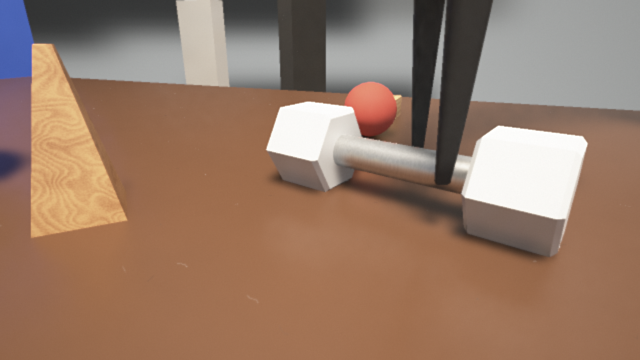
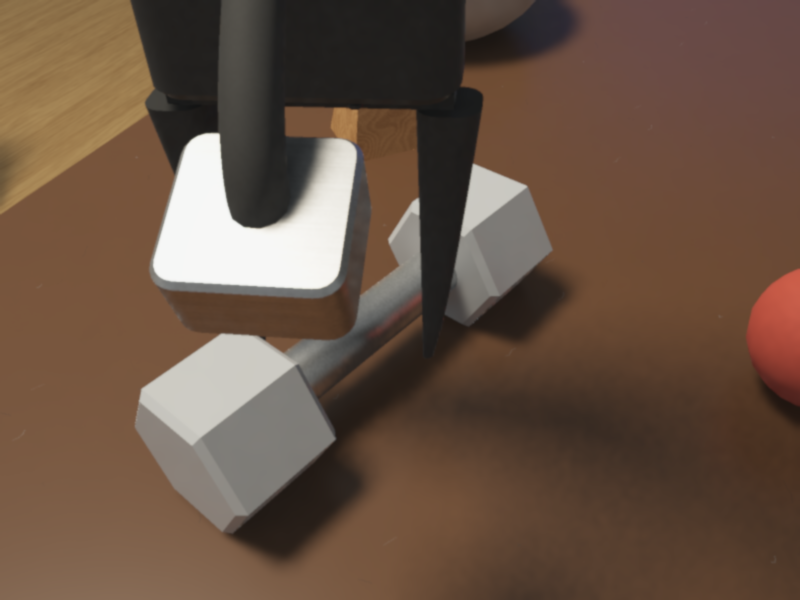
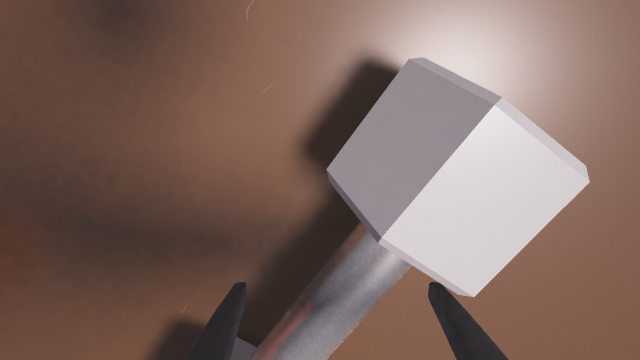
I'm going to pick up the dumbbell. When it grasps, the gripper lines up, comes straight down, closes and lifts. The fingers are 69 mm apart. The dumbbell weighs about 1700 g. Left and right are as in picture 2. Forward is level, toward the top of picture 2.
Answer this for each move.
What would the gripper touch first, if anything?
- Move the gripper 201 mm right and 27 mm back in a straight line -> The dumbbell
